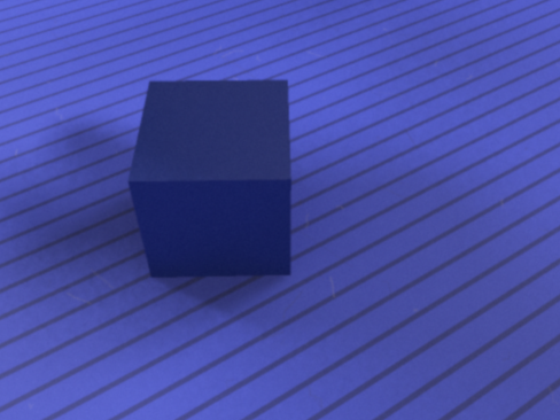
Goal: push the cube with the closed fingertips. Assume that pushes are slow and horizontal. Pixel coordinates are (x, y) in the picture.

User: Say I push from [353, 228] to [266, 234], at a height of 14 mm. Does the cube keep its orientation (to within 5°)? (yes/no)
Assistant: no
